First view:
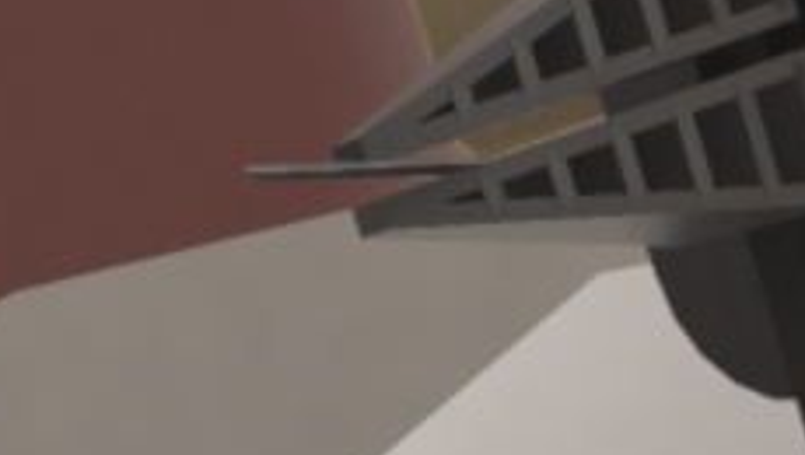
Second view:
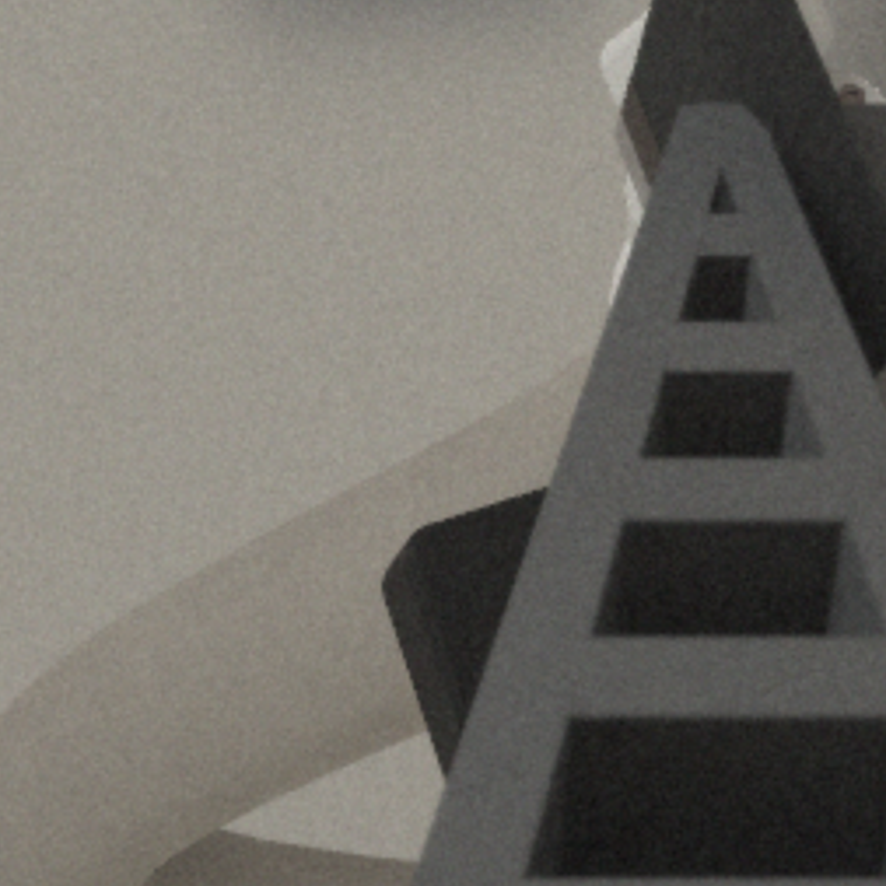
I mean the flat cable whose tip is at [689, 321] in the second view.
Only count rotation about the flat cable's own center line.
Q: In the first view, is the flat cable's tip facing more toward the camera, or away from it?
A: Toward

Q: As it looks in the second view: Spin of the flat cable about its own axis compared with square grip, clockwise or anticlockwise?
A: Anticlockwise

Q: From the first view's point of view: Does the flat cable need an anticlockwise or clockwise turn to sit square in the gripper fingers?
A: Anticlockwise

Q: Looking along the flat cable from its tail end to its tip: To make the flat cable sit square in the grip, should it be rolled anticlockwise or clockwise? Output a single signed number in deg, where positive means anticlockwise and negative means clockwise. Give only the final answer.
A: -17
